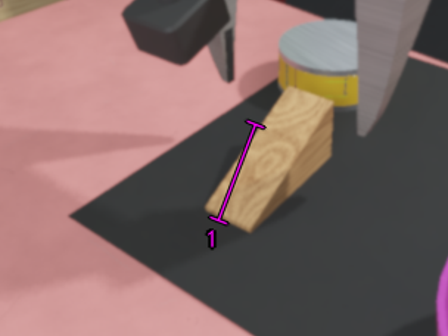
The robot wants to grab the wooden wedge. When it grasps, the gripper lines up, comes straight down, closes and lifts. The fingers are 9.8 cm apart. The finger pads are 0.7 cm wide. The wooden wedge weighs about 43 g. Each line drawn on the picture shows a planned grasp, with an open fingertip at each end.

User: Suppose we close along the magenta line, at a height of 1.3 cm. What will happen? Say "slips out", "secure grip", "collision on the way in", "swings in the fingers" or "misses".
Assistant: slips out
